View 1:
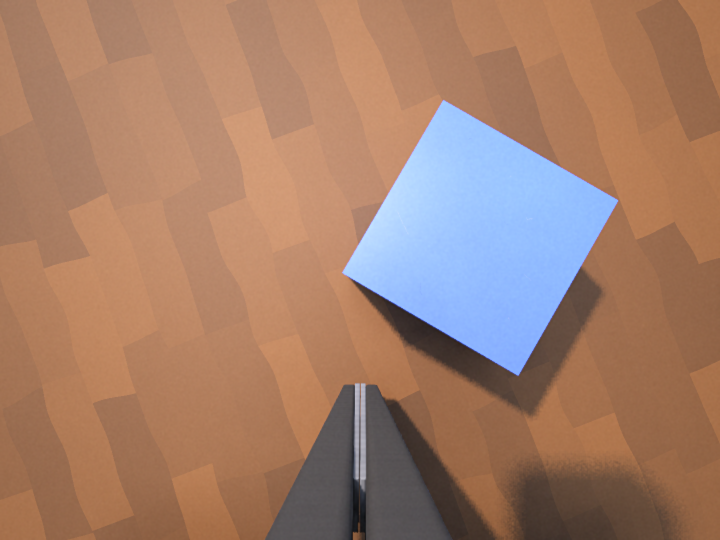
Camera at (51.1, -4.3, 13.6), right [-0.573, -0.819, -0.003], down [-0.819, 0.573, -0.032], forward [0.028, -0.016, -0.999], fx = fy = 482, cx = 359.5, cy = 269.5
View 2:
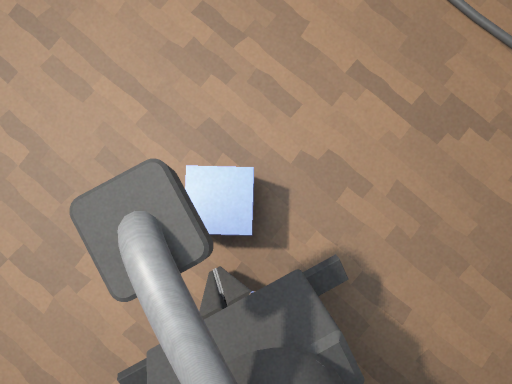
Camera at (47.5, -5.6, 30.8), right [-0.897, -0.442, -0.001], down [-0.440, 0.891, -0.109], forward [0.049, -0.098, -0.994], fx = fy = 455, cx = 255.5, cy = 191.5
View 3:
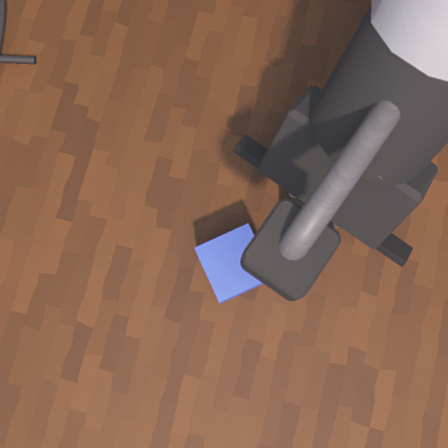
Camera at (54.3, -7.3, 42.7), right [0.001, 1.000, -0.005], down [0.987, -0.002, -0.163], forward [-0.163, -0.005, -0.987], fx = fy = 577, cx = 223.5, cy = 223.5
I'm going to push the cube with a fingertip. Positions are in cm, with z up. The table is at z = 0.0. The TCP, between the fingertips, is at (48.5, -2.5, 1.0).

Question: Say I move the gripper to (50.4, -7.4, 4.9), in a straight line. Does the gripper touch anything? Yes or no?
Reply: Yes
